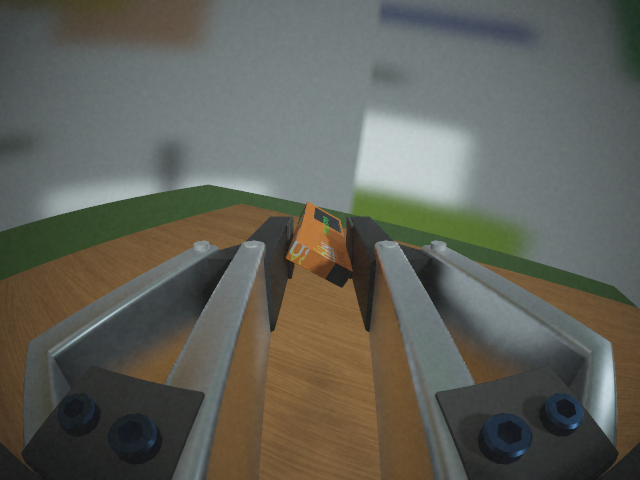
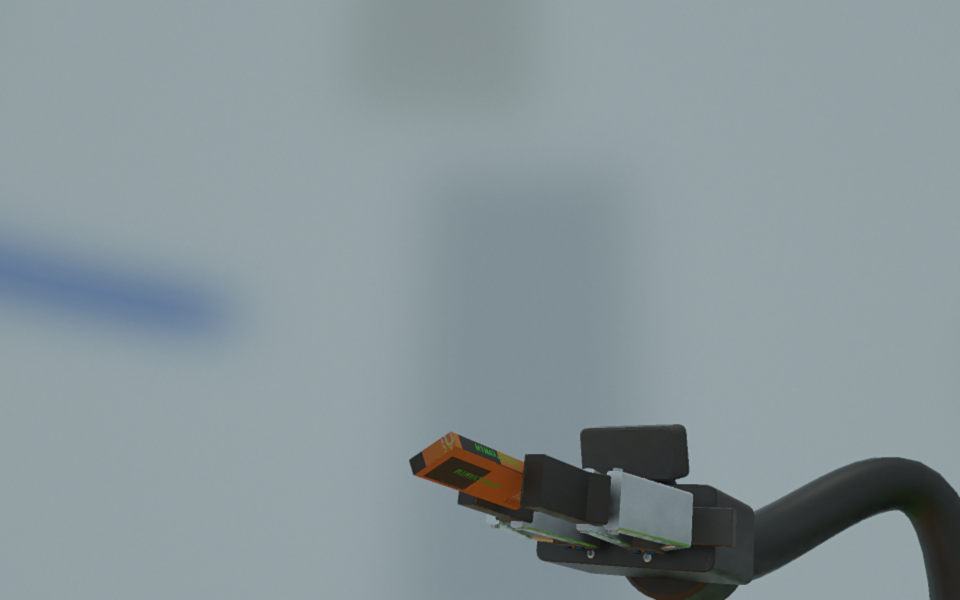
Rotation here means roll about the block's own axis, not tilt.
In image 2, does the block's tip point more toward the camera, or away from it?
toward
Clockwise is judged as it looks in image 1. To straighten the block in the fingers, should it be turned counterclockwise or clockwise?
counterclockwise
